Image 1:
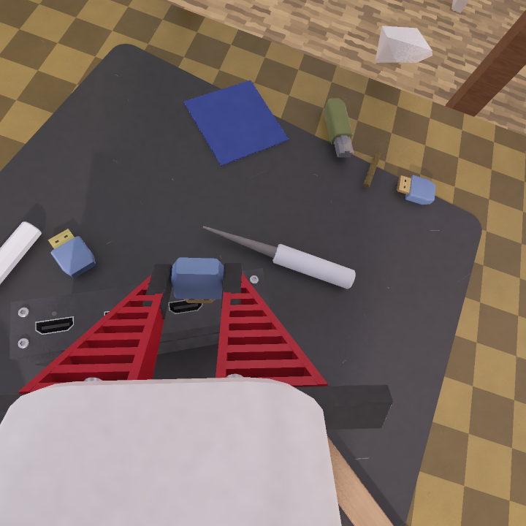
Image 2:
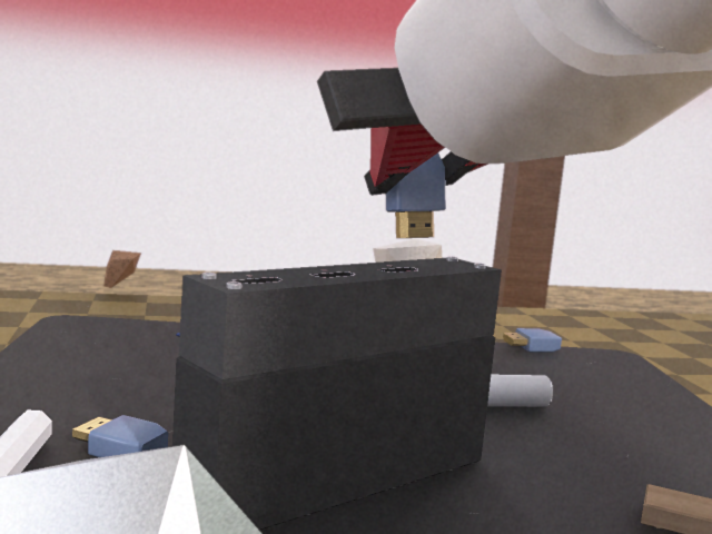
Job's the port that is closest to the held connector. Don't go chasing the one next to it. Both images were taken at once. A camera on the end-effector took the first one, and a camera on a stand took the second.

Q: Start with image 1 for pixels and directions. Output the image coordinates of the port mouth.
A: (185,306)

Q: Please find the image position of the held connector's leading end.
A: (199,298)

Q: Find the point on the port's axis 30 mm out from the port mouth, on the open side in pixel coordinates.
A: (182,289)

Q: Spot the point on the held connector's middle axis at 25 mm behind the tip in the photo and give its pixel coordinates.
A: (198,271)

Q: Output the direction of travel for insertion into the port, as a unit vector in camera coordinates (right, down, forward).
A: [-0.15, 0.33, 0.93]

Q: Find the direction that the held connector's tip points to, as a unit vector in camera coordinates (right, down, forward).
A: [-0.12, 0.50, 0.86]

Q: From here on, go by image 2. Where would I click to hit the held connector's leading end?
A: (416,238)

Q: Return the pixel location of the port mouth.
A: (400,269)

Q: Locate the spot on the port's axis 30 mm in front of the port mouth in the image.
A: (408,180)

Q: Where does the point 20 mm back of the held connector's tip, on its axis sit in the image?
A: (415,178)

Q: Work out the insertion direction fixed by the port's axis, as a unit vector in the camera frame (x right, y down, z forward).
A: [-0.08, 0.98, 0.18]

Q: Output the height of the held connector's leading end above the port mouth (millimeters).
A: 10.6 mm

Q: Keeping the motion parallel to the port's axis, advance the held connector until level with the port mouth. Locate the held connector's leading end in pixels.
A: (413,268)

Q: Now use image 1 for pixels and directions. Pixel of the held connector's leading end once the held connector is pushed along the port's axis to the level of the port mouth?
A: (199,303)

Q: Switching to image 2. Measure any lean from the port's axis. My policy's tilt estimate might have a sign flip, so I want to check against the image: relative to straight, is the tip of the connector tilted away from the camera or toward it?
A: The tip is tilted toward the camera.

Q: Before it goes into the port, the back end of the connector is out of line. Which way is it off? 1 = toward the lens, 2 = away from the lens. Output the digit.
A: 2

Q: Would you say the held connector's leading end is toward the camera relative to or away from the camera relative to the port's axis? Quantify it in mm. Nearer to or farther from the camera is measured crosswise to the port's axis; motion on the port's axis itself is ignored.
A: away, 4.6 mm

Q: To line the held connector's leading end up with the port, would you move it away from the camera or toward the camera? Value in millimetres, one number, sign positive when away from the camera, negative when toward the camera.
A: -4.6

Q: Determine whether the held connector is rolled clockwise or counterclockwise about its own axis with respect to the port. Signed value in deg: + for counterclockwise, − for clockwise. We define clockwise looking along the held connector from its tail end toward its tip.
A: -10

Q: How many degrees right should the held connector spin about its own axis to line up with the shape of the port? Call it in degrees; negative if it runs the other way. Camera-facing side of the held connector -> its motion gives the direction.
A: 10

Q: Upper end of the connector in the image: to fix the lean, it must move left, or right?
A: right

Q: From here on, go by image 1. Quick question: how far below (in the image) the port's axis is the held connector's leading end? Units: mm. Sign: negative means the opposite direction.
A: -1.2
